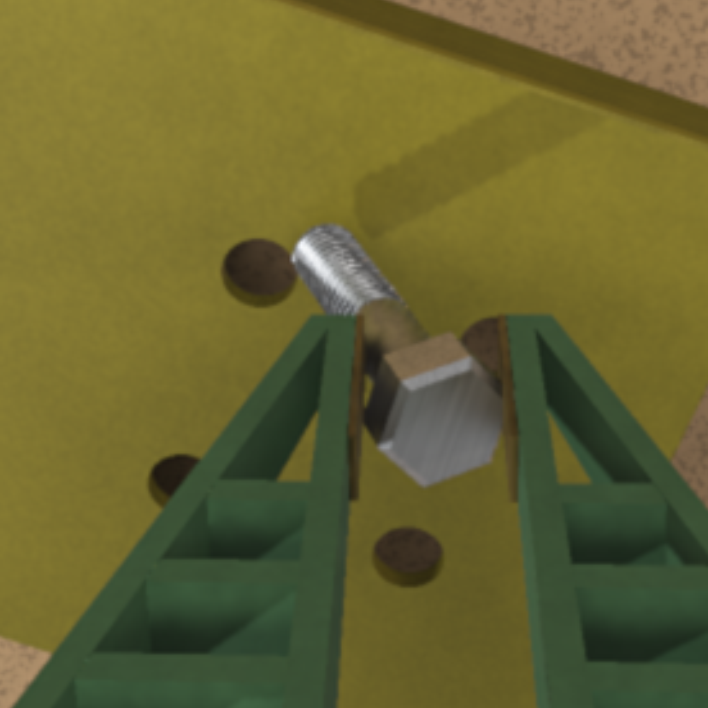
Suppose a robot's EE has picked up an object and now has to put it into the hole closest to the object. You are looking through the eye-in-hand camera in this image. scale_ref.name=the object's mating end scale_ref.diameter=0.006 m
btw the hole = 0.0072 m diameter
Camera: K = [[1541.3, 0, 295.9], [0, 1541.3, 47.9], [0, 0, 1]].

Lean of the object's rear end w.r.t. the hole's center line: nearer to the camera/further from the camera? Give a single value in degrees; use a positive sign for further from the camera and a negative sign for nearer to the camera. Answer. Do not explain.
-4

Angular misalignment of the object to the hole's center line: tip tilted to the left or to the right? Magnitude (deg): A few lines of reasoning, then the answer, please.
Tip at (323, 252)
30 mm back along its center line: (449, 426)
If it were straight, that would be at (299, 442)
The difference has a component of 146.8 px to the right
At about 13.93 px/mm, that's 146.8 / 13.93 = 10.5 mm
Its rear end leans asin(10.5 / 30) = 20° that way, so its tip points to the left
Answer: 20° left

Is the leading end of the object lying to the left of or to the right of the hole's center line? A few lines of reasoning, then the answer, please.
Tip at (323, 252), hole at (259, 273)
Gap along the axis ≈ 2.9 mm
Pushed straight in, it lands at (325, 237)
Its miss has a component of 59.2 px to the right
Scale that way ≈ 10.84 px/mm
Offset = 59.2 / 10.84 = 5.5 mm
Answer: Right

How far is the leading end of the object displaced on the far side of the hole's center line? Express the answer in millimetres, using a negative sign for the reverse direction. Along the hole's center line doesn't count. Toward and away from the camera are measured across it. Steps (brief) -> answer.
Tip at (323, 252), hole at (259, 273)
Gap along the axis ≈ 2.9 mm
Pushed straight in, it lands at (325, 237)
Its miss has a component of 46.3 px nearer to the camera
Scale that way ≈ 9.72 px/mm
Offset = 46.3 / 9.72 = 4.8 mm
Answer: -4.8
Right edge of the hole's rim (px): (297, 279)
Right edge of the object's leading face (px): (353, 252)
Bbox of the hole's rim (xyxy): [221, 238, 297, 307]
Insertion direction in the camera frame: [0.07, -0.33, 0.94]
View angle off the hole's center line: 28°
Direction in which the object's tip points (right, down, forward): [-0.29, -0.30, 0.91]
